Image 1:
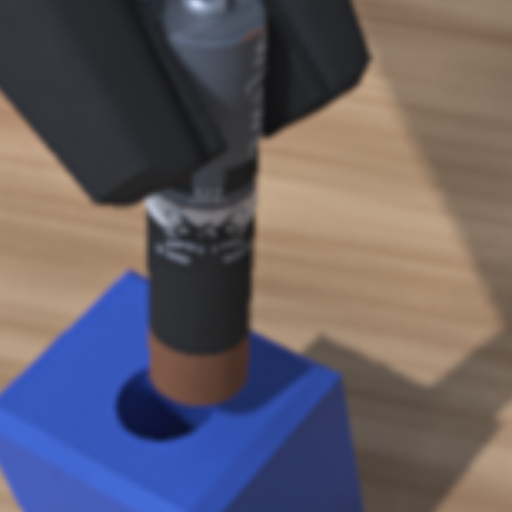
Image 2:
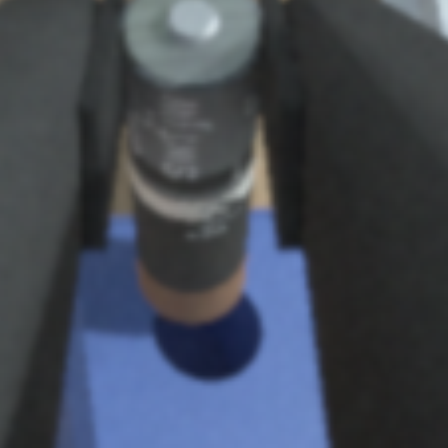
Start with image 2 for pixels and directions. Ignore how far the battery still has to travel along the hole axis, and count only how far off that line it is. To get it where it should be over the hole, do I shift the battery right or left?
right
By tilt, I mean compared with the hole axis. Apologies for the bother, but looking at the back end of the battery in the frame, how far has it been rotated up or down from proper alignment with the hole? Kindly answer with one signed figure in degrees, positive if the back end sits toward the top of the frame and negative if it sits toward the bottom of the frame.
+3.7°
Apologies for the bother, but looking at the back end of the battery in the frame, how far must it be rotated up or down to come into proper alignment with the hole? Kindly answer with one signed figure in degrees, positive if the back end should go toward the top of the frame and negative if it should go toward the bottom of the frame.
-3.7°
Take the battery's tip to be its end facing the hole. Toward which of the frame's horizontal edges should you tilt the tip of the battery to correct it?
Toward the top edge
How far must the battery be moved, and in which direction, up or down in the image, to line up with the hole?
3.8 mm down
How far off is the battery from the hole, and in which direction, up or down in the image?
3.8 mm up
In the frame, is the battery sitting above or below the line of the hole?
Above
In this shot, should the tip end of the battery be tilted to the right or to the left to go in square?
It should be tilted to the left.
